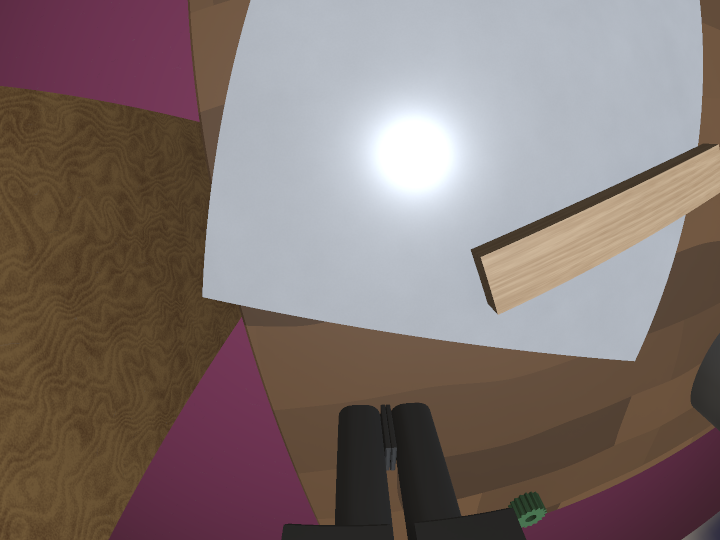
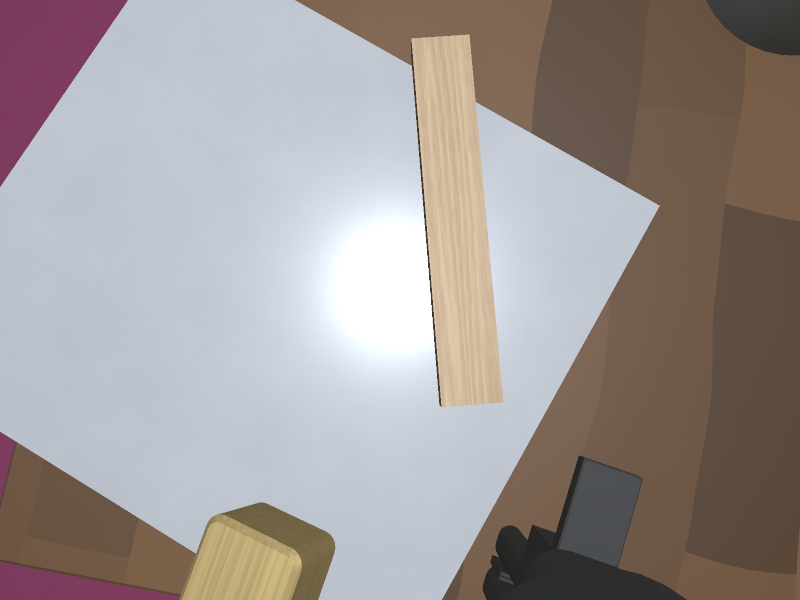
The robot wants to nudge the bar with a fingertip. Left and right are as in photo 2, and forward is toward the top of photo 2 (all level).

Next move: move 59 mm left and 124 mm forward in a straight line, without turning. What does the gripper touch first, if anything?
Nothing
